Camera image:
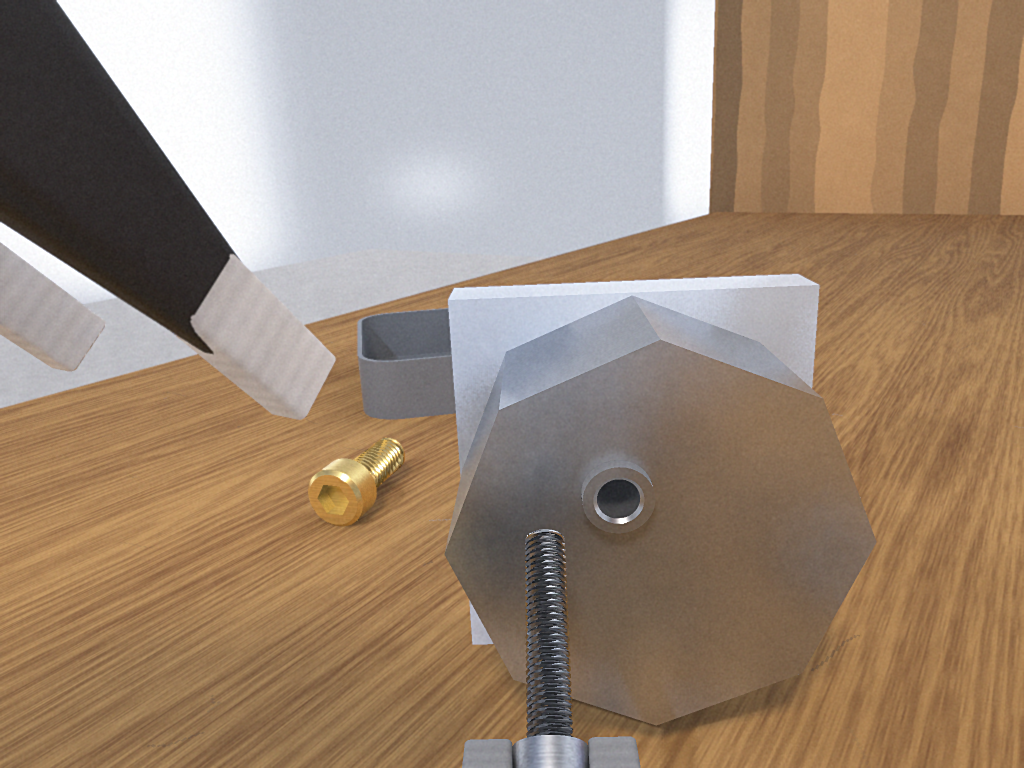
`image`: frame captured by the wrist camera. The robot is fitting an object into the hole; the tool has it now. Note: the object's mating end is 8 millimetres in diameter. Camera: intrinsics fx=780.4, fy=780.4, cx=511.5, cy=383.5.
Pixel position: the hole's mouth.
(618, 500)
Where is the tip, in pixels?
(544, 538)
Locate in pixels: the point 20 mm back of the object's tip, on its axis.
(547, 635)
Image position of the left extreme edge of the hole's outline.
(597, 503)
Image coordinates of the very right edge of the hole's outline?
(640, 498)
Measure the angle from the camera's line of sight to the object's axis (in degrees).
59
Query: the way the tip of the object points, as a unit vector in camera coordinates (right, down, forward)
[0.01, -0.74, 0.67]
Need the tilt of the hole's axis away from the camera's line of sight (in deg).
27
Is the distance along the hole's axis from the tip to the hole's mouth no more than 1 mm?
no
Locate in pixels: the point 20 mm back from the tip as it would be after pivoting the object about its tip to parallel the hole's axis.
(546, 595)
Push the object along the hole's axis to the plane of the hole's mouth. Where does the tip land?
(544, 510)
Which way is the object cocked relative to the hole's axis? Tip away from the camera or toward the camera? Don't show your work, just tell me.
toward
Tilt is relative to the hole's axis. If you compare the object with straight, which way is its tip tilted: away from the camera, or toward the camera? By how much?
Toward the camera, 30 degrees
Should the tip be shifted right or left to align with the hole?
right
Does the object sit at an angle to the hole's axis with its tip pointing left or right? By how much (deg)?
3° right
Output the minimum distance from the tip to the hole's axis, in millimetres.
16
